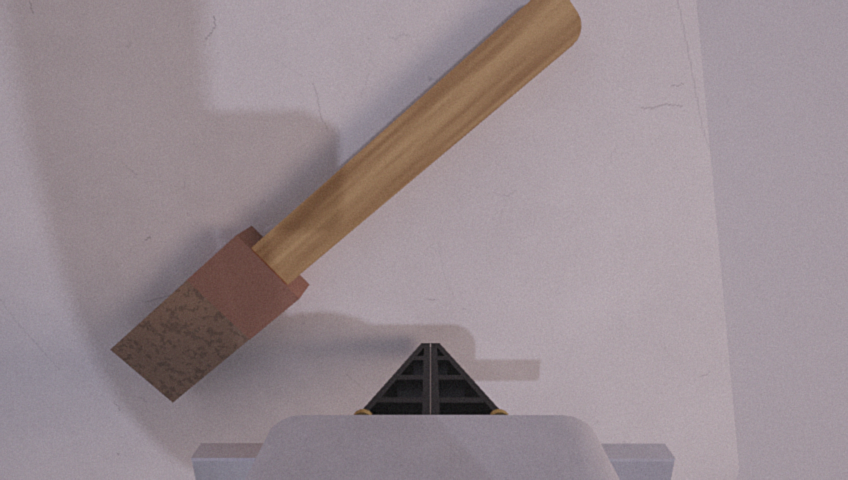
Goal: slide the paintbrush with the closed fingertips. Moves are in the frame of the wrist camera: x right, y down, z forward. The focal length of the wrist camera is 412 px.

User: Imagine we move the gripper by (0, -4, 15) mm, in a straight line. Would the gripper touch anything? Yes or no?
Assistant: Yes

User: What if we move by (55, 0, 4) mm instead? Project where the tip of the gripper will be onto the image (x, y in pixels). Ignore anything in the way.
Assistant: (568, 351)
